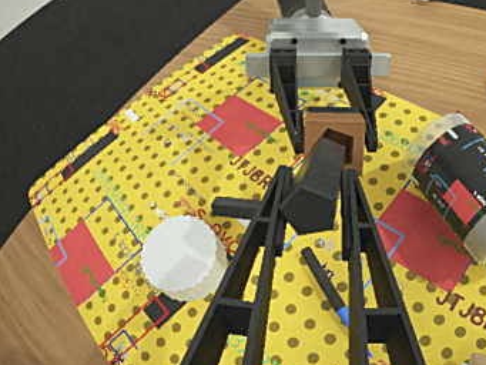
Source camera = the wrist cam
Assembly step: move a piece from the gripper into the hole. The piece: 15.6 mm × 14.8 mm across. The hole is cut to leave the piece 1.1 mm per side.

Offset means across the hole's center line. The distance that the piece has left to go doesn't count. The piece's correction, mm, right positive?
2.8 mm
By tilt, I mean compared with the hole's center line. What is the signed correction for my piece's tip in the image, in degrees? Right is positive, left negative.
-6°
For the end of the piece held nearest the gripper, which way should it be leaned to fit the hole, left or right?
right
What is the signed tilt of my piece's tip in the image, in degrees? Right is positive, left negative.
6°
